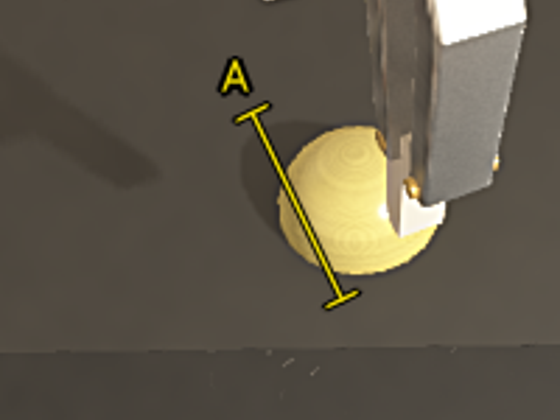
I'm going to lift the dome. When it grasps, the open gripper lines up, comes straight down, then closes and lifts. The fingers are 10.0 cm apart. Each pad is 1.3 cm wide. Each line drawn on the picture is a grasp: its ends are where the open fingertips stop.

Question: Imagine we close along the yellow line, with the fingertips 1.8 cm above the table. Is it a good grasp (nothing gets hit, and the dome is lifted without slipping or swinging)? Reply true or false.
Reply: false
